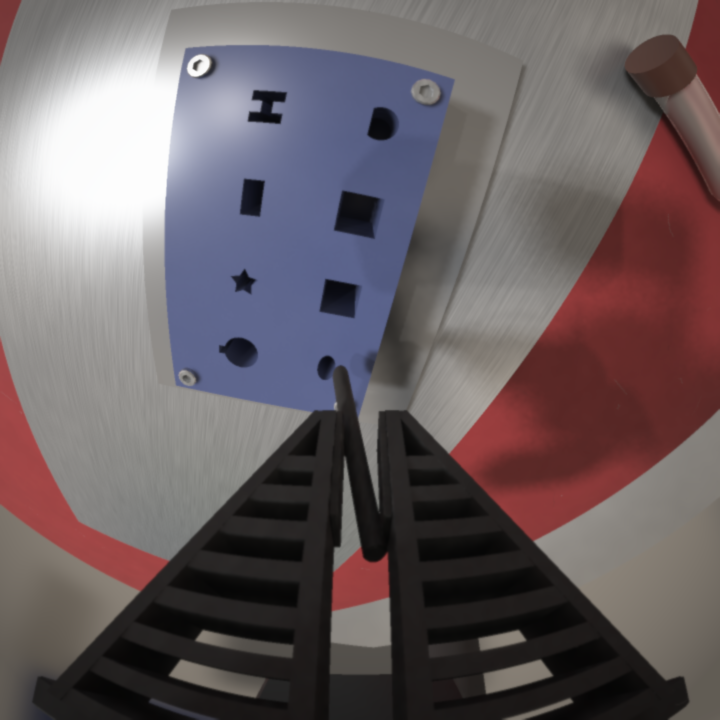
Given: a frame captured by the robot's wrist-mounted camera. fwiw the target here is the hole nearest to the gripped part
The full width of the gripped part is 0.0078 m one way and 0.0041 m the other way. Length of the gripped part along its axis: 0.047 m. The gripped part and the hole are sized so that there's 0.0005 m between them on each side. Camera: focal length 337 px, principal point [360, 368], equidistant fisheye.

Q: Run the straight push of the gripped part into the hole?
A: Not yet. Swing the gripped part's rear end 9 degrees to the left, pivoting on its tip. Turn it 12 degrees clockwise, as seen from its rear end. Move the gripped part 4.0 mm to the left and 4.7 mm further from the camera. Then guide it straight in.
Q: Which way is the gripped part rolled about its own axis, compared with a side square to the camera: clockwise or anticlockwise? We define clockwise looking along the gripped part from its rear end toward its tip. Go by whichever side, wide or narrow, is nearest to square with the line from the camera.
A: clockwise
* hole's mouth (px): [326, 368]
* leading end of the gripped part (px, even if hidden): [340, 376]
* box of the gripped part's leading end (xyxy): [334, 365, 347, 386]
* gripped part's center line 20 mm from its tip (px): [351, 435]
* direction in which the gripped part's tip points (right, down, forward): [-0.16, -0.60, 0.78]
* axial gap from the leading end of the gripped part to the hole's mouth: 9.4 mm
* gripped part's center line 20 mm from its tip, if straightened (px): [336, 434]
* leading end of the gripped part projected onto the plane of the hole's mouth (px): [342, 356]
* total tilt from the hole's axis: 9 degrees
